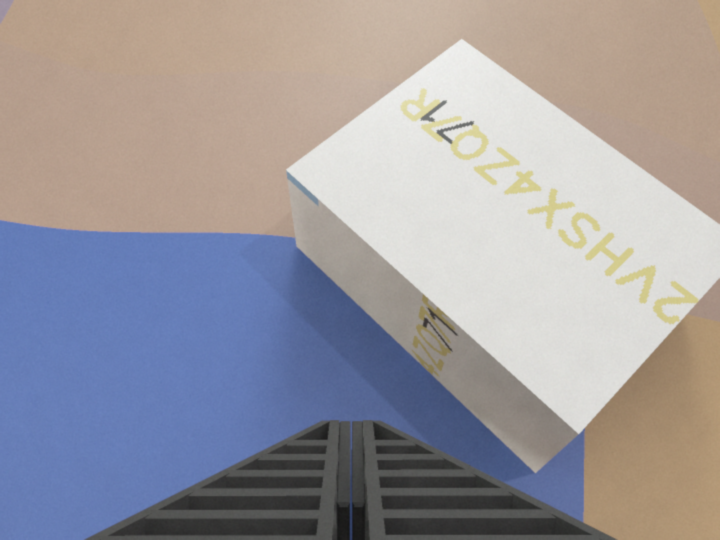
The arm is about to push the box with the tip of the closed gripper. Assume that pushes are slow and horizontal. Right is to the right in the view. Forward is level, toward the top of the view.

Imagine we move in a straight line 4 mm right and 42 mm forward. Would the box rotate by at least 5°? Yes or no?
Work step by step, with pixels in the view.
The push goes from (351, 449) to (372, 242).
In the view, it goes mostly up.
The center of mass is at (496, 245). Projected to the push's height, it's at (495, 250).
The push's line passes left of the center of mass.
Pushing up, left of the center of mass, turns it clockwise.
Answer: Yes
